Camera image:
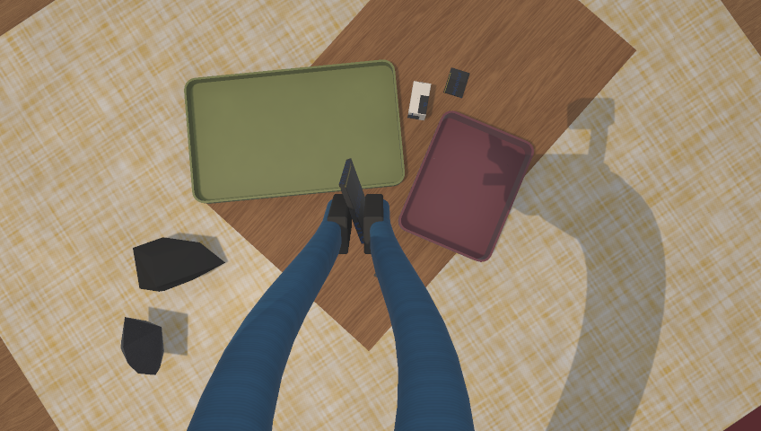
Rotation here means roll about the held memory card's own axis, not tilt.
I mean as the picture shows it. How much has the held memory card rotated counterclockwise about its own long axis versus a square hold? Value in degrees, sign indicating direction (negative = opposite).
18
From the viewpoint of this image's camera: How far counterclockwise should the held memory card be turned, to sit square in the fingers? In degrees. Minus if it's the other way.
-18
